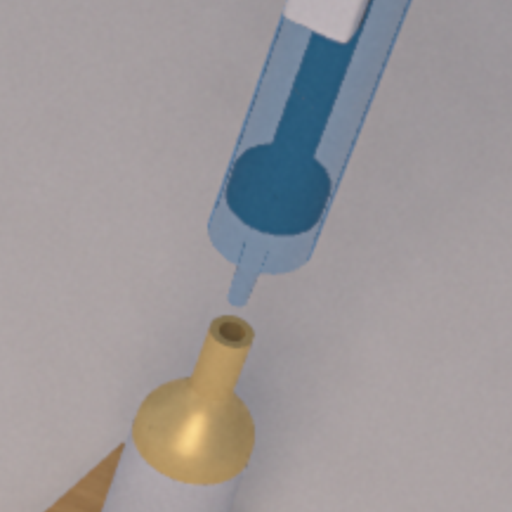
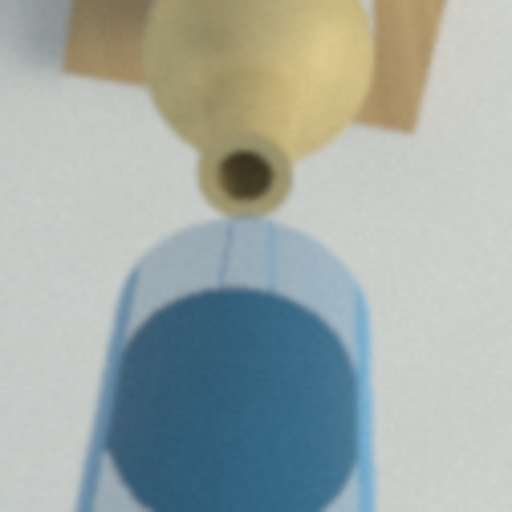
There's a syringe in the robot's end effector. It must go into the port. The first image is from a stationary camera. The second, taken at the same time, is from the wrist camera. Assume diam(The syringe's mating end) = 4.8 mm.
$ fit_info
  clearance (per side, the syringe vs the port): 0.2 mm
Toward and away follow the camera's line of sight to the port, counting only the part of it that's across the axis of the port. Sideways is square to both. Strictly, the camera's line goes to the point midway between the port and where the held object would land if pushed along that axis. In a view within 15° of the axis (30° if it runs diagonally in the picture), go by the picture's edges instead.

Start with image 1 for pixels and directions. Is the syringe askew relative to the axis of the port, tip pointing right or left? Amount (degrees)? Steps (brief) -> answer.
Tip at (237,299)
50 mm back along its center line: (308,107)
If it were straight, that would be at (308,107)
The difference has a component of 0.0 px right
At about 5.69 px/mm, that's 0.0 / 5.69 = 0.0 mm
Its rear end leans asin(0.0 / 50) = 0° that way
=> 0 degrees
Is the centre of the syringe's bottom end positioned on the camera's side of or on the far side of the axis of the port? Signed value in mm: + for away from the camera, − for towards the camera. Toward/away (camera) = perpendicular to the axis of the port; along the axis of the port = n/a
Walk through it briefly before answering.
Image 1: tip at (237,299), port at (232,331)
Image 2: tip at (251,232), port at (244,176)
Let g be the gap along the axis, d the offset away from image 1's camera, and s the offset to the right in image 1
s ≈ -1.2 mm
In image 1 it looks 6.1 mm out along the axis: 0.72 g + 0.7 d = 6.1
In image 2 it looks 1.0 mm across the axis (right is positive): -0.96 d - 0.27 s = 1.0
Solving: g = 9.2 mm, d = -0.7 mm
=> -0.7
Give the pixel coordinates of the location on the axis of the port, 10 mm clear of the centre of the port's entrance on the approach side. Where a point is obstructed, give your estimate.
(245,295)
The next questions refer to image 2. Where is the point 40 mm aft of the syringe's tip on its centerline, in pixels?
(227,500)
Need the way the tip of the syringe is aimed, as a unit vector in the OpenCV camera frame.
[0.00, -0.55, 0.83]
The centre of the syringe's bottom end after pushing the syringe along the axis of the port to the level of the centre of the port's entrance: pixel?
(255,186)
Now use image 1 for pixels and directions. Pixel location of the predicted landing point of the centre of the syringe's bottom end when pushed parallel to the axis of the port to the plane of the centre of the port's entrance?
(225,331)
